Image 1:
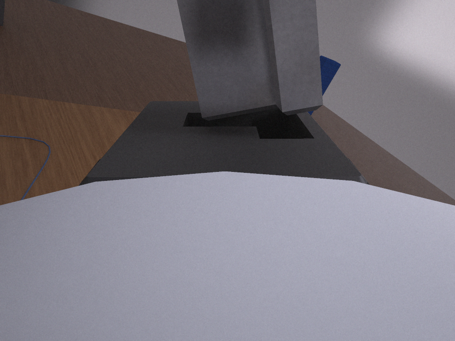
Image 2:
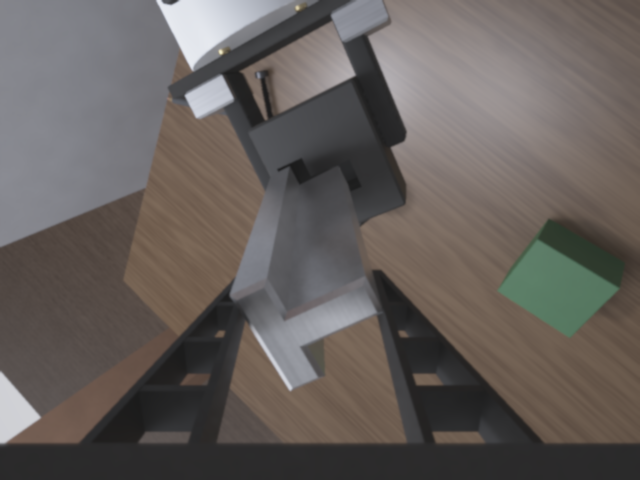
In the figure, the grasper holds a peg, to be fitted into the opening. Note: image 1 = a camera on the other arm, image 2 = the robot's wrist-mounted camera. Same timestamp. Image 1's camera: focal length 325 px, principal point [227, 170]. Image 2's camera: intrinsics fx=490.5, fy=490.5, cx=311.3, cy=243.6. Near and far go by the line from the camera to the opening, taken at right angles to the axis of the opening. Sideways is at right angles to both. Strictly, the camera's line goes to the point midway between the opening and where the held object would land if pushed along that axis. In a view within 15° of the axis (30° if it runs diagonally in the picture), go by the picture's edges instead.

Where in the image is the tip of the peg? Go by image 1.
[255, 108]
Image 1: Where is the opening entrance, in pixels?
[242, 119]
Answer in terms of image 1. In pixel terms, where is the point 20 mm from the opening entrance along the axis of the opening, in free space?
[244, 35]
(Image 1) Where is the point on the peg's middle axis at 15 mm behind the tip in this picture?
[246, 45]
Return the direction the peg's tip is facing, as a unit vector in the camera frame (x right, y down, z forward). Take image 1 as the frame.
[0.18, 0.91, 0.38]
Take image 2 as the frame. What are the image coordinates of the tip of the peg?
[314, 188]
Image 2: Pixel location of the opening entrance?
[323, 187]
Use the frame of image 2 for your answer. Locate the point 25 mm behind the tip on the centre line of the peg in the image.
[314, 206]
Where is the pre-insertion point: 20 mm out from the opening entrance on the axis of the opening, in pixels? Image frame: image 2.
[314, 201]
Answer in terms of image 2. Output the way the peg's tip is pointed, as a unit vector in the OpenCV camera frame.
[0.00, -0.36, 0.93]
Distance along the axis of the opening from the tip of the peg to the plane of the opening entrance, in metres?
0.0030 m
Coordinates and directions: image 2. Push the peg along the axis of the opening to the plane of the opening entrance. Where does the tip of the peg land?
[315, 186]
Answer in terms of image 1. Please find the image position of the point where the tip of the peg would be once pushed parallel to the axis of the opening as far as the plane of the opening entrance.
[255, 120]
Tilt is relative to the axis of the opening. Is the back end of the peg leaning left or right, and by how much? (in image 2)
Right, 8°
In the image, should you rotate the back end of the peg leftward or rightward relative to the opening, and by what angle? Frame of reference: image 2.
Leftward, 8°
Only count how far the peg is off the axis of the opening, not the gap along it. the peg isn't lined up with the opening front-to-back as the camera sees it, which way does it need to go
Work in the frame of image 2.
forward, toward the camera
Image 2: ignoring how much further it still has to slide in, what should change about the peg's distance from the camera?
make it closer
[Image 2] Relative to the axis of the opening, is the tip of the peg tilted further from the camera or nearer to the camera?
further
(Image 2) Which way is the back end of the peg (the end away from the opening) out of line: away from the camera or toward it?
Toward it
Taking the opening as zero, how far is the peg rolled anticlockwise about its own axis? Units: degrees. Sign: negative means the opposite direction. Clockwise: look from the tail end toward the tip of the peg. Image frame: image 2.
1
